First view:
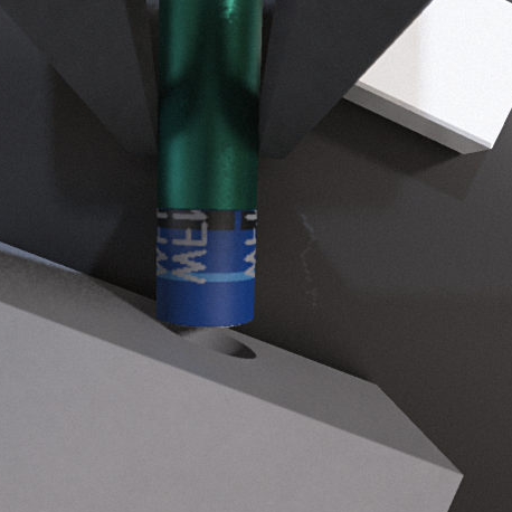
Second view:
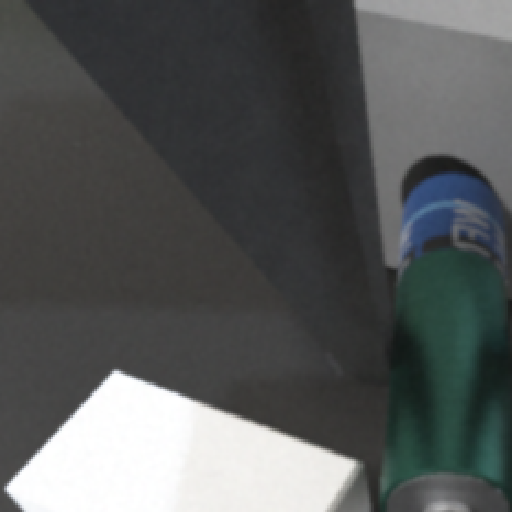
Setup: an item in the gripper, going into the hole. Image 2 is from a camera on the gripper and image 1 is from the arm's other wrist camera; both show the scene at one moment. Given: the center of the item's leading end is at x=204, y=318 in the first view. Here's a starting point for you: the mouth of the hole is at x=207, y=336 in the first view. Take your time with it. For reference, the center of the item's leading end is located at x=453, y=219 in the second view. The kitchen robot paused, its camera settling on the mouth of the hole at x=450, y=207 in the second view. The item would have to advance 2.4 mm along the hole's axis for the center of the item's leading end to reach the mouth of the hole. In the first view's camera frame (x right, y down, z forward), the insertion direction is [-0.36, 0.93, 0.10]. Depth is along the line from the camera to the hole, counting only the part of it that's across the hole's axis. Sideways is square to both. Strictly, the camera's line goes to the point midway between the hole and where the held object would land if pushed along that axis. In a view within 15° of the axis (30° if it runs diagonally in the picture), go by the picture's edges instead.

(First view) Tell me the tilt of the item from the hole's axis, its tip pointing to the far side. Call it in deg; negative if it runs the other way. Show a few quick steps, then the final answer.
If it were straight, the item would be seen about 81° from end-on
It's seen about 79° from end-on
Its tail end leans 81 - 79 = 2° to the near side, so its tip points to the far side
So: 2
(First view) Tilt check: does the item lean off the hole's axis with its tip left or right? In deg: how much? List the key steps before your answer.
Tip at x=204, y=318
30 mm back along its center line: x=208, y=108
If it were straight, that would be at x=281, y=124
The difference has a component of 72.4 px left
At about 7.07 px/mm, that's 72.4 / 7.07 = 10.2 mm
Its tail end leans asin(10.2 / 30) = 20° that way, so its tip points right
So: Right, 20°
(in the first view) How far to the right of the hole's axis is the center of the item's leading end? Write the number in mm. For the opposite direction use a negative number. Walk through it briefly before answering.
Tip at x=204, y=318, hole at x=207, y=336
Gap along the axis ≈ 2.4 mm
Pushed straight in, it lands at x=199, y=333
Its miss has a component of 8.5 px left
Scale that way ≈ 6.8 px/mm
Offset = 8.5 / 6.8 = 1.2 mm
So: -1.2
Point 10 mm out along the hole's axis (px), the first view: x=231, y=273
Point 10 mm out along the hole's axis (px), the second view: x=424, y=249
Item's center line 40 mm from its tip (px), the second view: x=449, y=438
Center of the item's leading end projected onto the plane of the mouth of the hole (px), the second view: x=459, y=210
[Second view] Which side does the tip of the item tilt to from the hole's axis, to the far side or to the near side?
Far side
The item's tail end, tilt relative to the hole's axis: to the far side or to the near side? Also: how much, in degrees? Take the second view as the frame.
Near side, 10°
